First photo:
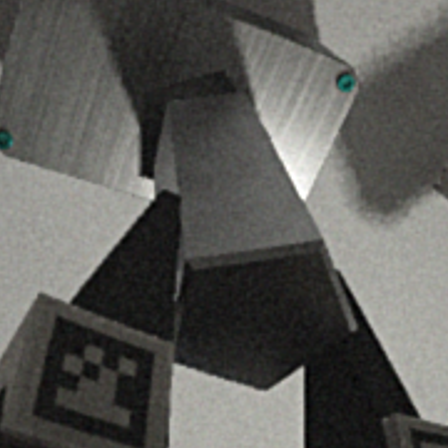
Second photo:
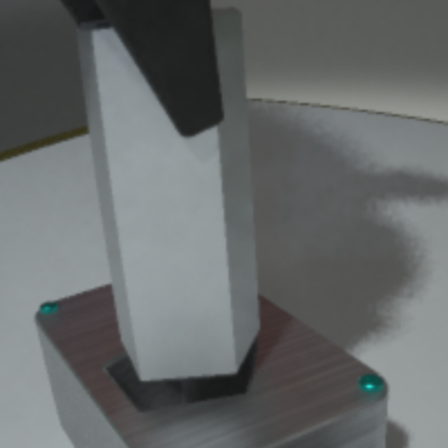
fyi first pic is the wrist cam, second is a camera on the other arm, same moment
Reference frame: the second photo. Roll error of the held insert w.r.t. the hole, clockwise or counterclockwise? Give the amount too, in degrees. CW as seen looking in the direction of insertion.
Clockwise, 10 degrees

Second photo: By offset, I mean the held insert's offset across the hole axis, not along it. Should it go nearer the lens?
No
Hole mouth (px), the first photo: x=199, y=137
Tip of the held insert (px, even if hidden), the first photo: x=210, y=143
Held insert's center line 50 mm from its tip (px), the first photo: x=238, y=242
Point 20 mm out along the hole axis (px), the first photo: x=206, y=166
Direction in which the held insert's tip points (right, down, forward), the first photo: [-0.17, -0.43, 0.89]
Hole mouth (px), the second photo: x=183, y=364
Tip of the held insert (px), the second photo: x=190, y=349
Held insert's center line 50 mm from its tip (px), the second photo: x=166, y=134
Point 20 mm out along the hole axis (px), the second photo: x=174, y=287
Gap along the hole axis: 4.9 mm
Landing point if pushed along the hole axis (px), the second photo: x=192, y=367
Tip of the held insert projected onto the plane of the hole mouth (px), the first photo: x=209, y=136

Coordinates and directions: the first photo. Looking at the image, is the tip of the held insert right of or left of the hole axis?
Right
